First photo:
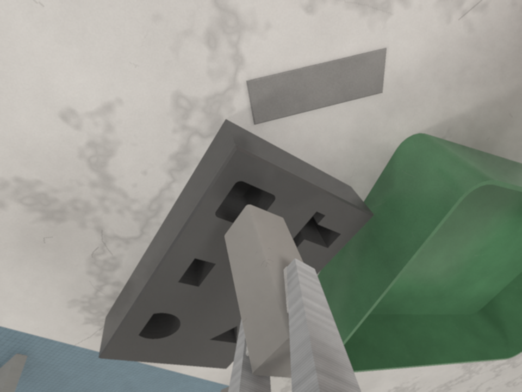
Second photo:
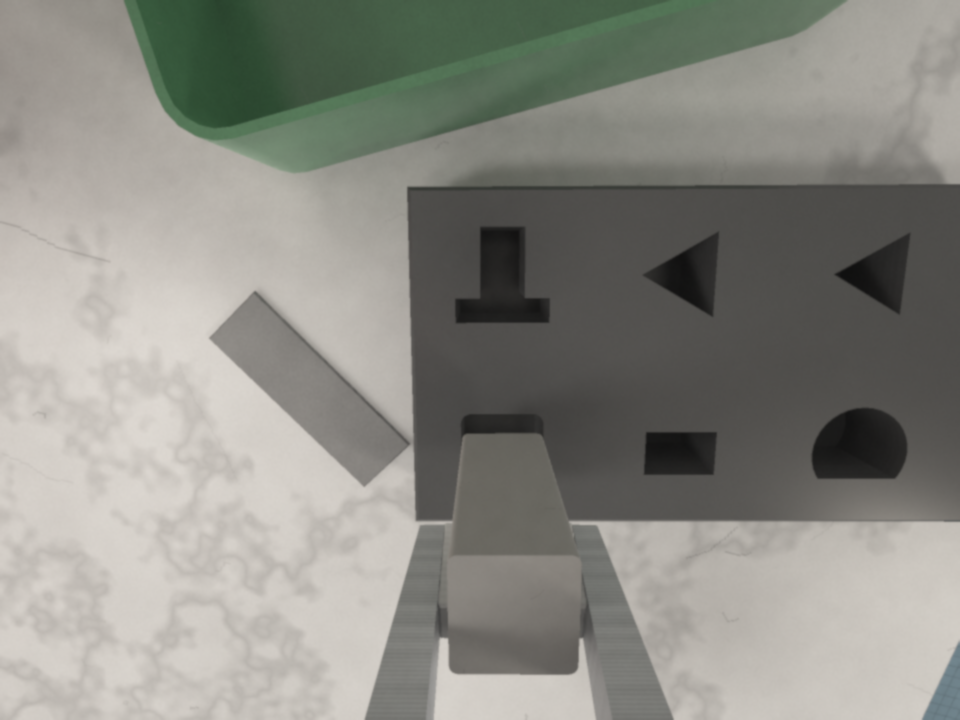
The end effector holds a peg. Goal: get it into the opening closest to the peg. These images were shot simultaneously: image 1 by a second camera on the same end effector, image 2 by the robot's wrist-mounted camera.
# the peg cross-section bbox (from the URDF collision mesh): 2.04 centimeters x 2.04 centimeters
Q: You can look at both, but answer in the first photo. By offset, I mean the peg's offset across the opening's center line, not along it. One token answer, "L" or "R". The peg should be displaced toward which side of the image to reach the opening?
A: L
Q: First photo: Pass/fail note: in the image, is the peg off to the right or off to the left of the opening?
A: Off to the right
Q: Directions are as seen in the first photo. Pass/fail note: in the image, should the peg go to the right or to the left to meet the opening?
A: To the left
